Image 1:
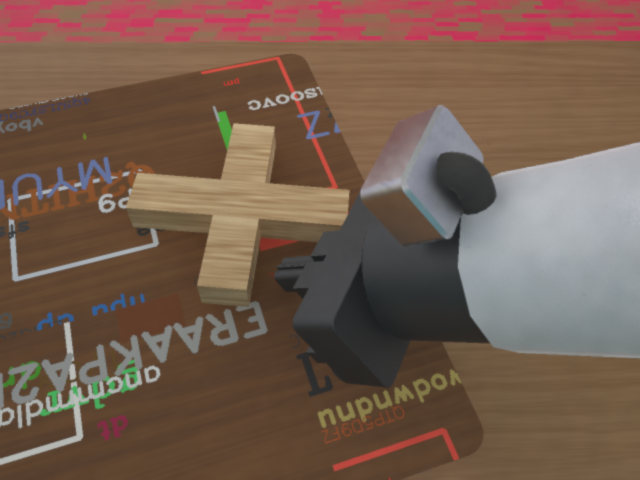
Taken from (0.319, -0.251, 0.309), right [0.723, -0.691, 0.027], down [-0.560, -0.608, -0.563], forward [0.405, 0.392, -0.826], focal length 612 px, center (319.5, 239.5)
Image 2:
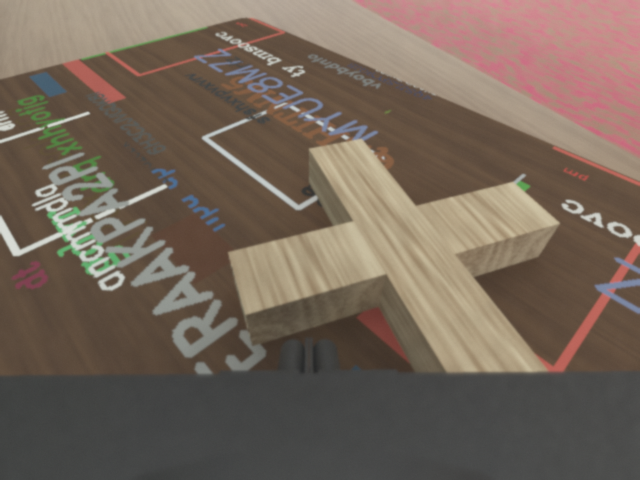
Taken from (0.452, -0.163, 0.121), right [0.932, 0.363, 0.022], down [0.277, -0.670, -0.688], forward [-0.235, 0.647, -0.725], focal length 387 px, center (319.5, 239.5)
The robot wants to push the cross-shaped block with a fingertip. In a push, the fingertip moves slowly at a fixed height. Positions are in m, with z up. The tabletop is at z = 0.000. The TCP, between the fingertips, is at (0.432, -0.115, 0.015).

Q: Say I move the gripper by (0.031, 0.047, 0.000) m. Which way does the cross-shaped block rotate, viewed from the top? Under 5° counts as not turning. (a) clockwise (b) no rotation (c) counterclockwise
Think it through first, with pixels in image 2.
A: The push goes from (308, 362) to (442, 274).
In image 2, it goes mostly right.
The center of mass is at (397, 254). Projected to the push's height, it's at (400, 244).
The push's line passes below the center of mass.
Pushing right, below the center of mass, turns it counterclockwise.
Answer: c

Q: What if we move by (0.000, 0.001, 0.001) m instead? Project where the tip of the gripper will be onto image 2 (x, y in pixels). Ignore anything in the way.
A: (310, 356)

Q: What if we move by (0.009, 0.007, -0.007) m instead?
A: (345, 362)

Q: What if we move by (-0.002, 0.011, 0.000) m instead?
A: (316, 328)

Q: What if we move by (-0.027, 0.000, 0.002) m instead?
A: (226, 327)

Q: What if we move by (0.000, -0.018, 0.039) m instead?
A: (273, 347)
